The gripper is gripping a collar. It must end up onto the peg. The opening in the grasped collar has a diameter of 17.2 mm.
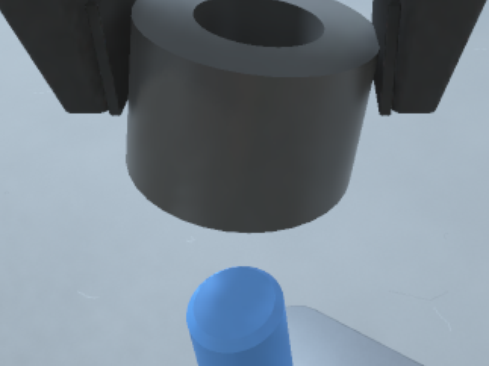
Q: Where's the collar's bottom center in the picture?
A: [241, 156]
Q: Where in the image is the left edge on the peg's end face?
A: [193, 311]
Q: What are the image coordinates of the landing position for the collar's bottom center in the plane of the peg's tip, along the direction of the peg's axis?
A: [256, 253]
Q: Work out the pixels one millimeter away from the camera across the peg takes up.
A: 5.7
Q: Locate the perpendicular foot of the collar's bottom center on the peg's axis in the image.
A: [214, 200]
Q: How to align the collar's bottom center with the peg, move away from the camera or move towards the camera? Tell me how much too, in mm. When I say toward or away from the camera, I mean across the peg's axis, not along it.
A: towards, 7.9 mm
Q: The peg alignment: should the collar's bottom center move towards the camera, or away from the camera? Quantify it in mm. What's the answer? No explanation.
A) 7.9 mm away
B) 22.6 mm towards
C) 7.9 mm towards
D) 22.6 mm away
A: C
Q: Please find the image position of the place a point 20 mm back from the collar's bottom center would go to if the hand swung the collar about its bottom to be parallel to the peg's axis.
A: [222, 35]
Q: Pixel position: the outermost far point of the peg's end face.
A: [229, 268]
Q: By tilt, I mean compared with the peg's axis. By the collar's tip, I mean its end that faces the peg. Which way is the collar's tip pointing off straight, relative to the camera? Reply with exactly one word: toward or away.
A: toward
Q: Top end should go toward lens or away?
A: toward
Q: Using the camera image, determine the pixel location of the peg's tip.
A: [234, 301]
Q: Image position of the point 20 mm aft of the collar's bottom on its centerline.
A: [258, 30]
